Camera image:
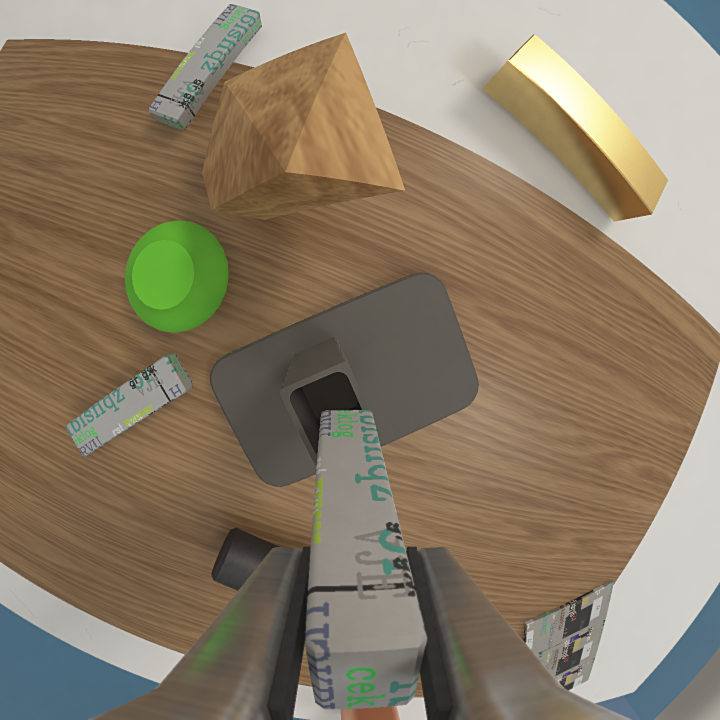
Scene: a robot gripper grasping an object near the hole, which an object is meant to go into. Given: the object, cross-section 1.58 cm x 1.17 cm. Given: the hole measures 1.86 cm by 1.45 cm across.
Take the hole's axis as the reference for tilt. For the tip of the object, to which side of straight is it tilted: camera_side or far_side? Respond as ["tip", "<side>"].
["tip", "camera_side"]
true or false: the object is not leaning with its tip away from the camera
true
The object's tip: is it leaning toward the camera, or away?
toward
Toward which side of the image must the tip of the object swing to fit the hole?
Left
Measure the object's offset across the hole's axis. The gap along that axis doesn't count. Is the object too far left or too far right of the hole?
right
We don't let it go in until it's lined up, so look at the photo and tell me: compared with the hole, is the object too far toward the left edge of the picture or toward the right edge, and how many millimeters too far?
Toward the right edge, 2.6 mm
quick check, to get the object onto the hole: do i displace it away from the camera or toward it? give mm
toward the camera, 5.8 mm
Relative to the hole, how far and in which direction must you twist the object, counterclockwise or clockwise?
Twist it 22° counterclockwise.
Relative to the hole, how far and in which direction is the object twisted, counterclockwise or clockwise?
It's twisted 22° clockwise.
